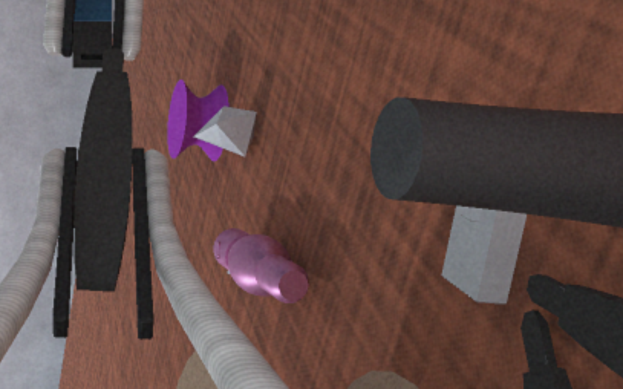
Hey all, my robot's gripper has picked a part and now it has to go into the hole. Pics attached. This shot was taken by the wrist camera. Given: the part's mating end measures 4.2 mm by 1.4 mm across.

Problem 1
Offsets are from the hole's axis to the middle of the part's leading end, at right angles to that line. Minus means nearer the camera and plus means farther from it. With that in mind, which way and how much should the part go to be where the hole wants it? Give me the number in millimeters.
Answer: +2.4 mm

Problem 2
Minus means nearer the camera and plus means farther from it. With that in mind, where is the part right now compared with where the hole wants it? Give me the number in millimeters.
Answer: -2.4 mm

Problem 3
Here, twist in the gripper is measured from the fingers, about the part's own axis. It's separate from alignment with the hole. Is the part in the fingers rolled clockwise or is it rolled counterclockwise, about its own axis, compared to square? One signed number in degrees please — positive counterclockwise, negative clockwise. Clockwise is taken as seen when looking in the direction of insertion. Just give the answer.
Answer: 0

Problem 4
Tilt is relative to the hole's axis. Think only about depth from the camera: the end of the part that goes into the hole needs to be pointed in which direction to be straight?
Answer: Away from the camera
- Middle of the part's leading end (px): [114, 49]
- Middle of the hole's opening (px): [91, 57]
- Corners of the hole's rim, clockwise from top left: [81, 54], [102, 54], [102, 61], [81, 60]
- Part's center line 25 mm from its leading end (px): [107, 134]
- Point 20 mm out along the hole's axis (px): [89, 121]
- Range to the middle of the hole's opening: 16.6 cm
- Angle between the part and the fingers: 8°
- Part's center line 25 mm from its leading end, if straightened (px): [114, 131]
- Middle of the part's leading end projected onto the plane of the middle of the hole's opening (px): [114, 48]
